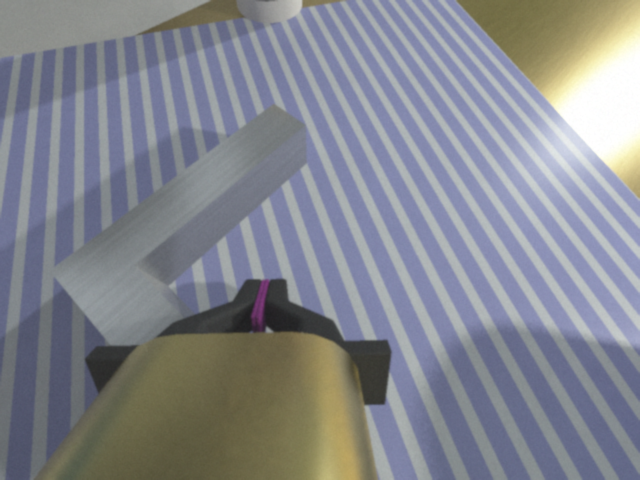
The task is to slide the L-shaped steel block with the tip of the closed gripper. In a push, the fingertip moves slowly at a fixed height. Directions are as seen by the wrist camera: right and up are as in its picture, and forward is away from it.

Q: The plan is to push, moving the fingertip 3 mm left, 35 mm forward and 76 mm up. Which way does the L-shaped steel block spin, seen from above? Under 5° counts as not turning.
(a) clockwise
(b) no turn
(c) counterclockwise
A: c
